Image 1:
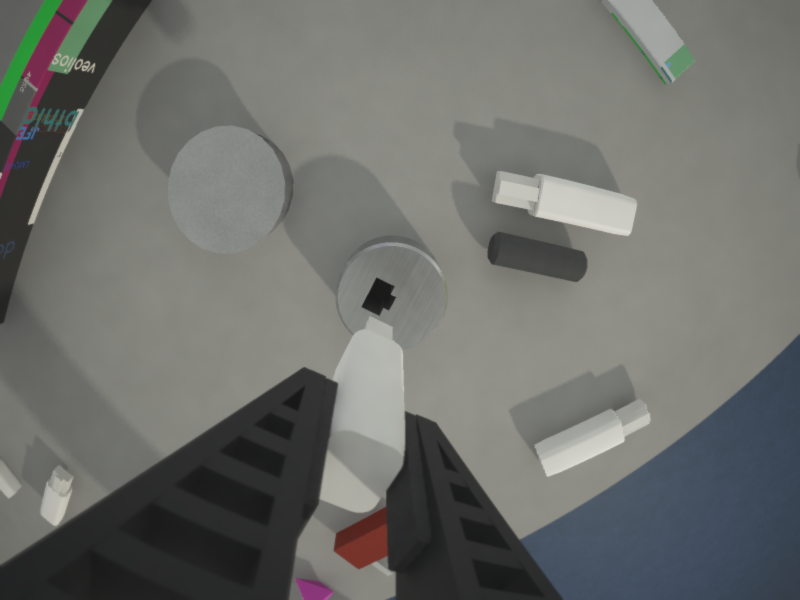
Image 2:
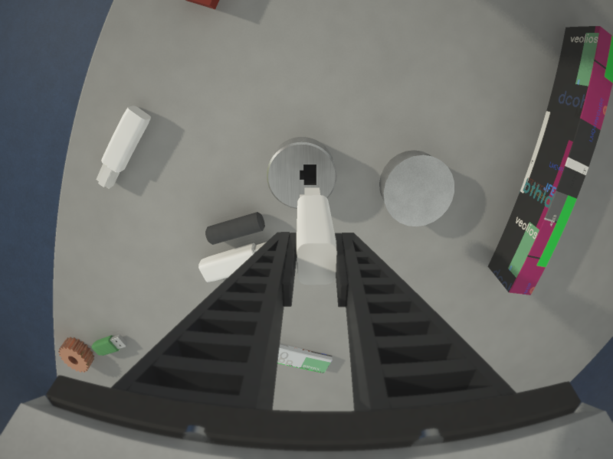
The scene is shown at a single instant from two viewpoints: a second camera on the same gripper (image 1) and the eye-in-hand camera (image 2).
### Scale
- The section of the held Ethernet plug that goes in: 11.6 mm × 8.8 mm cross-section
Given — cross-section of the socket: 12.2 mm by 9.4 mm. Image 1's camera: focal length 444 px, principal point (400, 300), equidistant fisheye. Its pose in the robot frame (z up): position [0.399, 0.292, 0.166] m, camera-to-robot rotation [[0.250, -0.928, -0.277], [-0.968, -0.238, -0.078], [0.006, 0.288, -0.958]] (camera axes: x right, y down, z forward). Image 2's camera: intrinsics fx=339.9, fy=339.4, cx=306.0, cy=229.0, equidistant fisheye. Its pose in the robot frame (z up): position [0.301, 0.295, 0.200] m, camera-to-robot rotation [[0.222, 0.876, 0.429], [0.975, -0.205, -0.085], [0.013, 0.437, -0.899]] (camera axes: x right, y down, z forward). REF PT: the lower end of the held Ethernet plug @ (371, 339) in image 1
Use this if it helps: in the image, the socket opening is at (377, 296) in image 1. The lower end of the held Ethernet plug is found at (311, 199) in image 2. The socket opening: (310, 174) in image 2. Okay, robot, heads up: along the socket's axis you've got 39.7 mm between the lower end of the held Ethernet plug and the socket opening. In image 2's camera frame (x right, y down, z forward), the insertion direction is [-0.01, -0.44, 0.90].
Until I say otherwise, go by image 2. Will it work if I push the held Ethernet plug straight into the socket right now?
Yes. It's lined up and straight, so guide it straight in.
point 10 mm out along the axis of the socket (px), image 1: (376, 305)
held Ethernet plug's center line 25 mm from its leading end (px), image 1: (365, 383)
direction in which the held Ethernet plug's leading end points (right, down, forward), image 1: [-0.01, -0.29, 0.96]
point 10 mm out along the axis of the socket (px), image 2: (310, 180)
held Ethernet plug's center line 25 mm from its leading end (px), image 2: (313, 222)
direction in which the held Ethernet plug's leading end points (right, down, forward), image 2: [-0.01, -0.44, 0.90]
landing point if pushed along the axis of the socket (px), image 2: (309, 174)
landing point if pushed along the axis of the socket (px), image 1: (377, 297)
